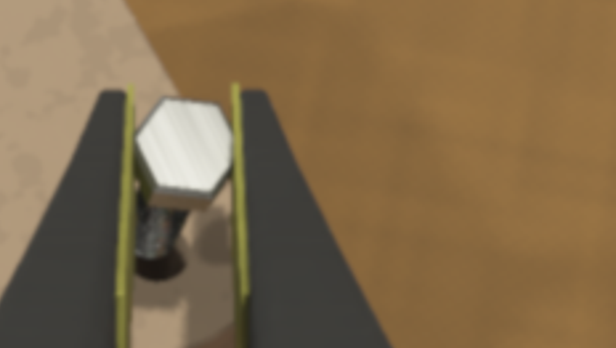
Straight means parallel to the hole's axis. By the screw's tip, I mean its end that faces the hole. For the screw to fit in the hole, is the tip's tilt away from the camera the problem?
Yes
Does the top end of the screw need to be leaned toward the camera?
No
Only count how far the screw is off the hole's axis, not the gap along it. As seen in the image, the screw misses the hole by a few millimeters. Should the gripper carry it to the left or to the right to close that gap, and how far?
To the right, 0.8 mm
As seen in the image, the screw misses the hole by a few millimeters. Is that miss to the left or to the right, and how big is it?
To the left, 0.8 mm
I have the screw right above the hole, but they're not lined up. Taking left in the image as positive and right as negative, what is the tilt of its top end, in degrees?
-7°
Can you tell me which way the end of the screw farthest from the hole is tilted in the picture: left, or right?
Right
